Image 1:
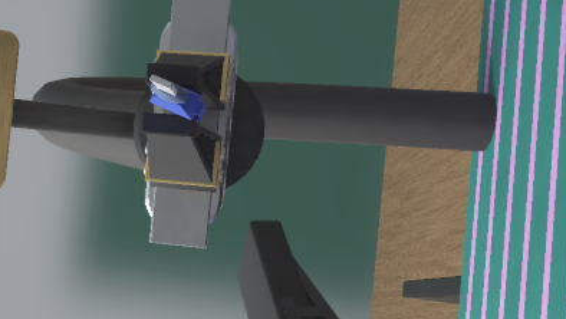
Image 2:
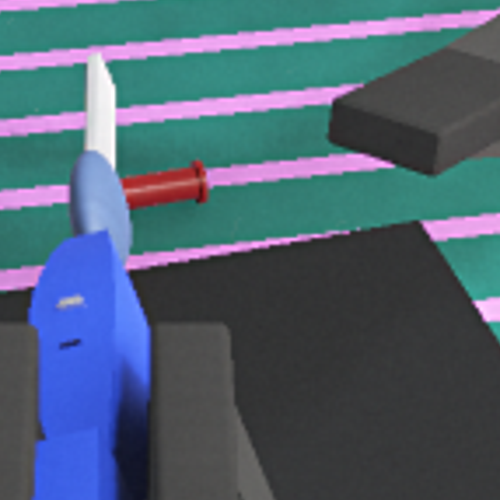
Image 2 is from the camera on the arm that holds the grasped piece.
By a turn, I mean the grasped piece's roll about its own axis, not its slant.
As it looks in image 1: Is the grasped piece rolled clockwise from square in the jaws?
yes
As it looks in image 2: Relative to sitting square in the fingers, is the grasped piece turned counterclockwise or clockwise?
counterclockwise
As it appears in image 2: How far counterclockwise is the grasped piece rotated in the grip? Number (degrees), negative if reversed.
+19
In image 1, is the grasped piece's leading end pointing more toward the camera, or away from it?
toward
